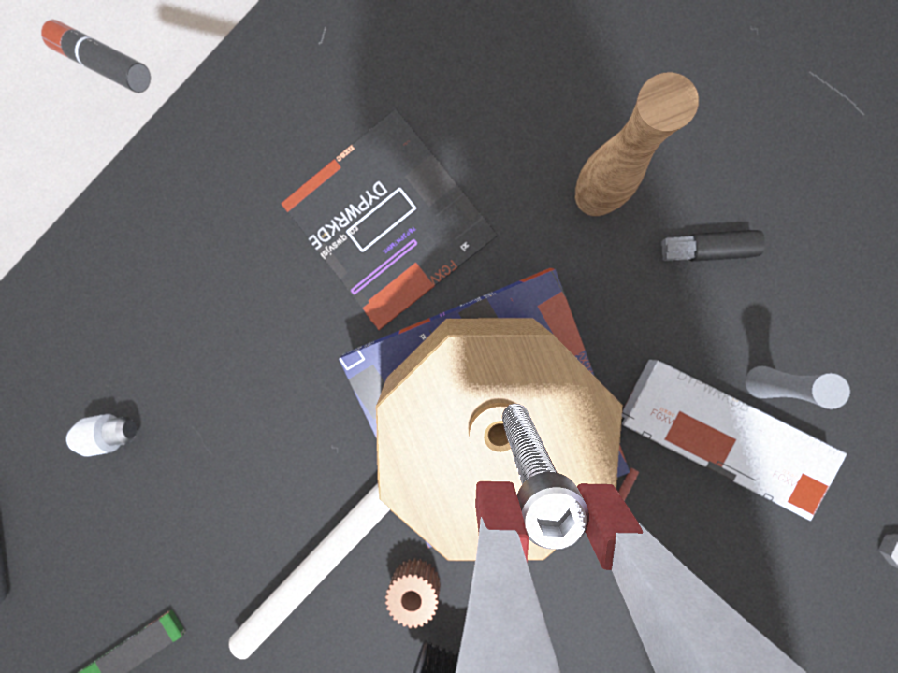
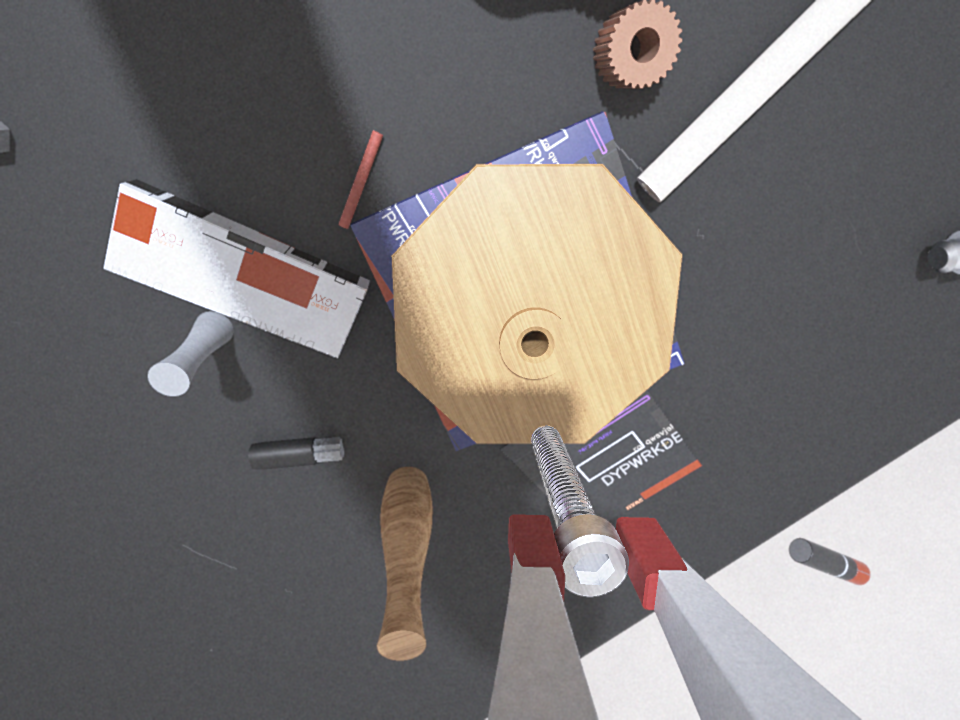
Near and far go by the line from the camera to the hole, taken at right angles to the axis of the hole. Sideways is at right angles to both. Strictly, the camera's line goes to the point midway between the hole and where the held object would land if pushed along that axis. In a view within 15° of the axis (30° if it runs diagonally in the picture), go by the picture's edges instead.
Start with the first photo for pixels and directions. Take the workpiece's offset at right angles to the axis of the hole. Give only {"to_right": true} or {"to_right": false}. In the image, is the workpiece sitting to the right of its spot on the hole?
{"to_right": true}

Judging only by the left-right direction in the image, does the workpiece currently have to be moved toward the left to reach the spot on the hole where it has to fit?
Yes

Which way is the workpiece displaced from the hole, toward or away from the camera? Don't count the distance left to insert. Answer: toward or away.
toward

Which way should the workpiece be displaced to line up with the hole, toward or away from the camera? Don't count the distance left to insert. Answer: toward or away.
away
